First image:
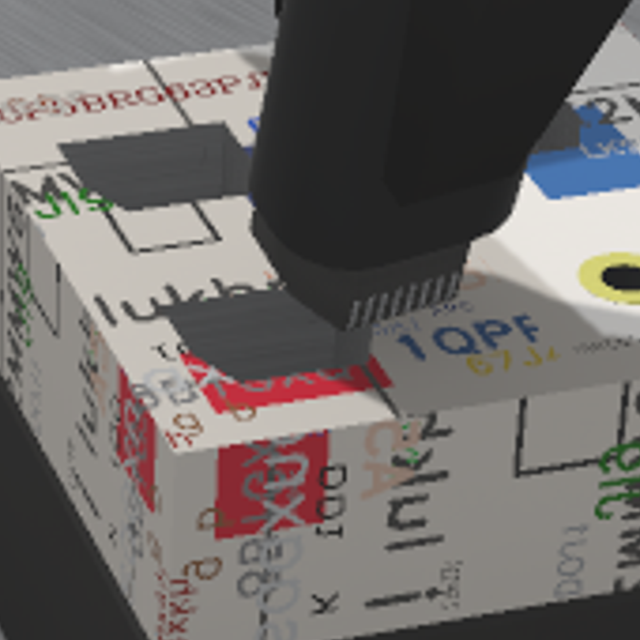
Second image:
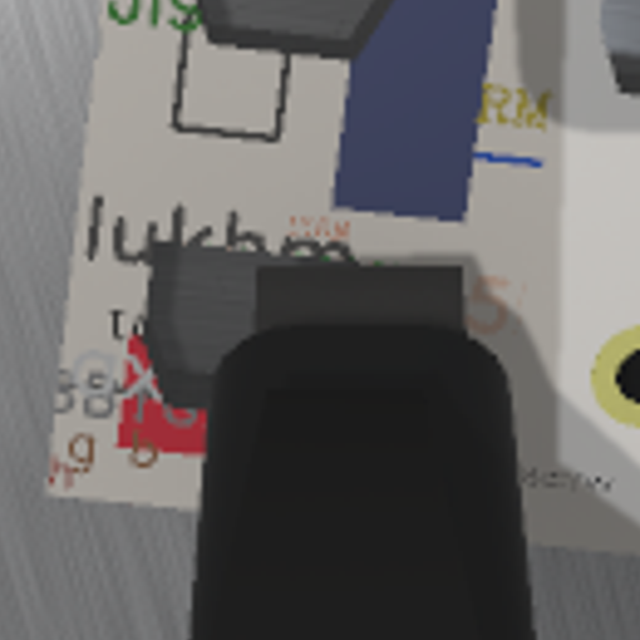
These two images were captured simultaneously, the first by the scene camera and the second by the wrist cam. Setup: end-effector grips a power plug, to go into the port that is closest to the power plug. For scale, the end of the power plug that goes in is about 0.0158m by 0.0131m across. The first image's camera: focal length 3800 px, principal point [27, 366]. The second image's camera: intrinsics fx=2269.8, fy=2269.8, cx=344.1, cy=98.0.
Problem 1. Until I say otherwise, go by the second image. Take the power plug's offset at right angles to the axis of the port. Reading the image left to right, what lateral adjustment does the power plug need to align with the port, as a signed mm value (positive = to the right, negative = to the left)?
-8.9 mm
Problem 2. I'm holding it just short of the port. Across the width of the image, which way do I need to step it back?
To the left.
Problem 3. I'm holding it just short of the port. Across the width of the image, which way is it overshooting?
To the right.
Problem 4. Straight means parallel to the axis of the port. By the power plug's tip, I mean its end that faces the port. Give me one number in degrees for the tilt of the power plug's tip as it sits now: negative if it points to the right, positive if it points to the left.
-5°
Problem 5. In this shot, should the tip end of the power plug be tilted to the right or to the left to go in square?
It should be tilted to the left.
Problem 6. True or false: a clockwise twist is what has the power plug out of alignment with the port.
False
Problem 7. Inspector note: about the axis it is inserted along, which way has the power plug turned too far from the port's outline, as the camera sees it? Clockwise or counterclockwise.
counterclockwise
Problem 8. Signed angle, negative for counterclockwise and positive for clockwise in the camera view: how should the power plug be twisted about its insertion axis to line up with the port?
8°
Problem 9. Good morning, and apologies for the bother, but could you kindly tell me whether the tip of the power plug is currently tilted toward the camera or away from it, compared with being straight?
Toward
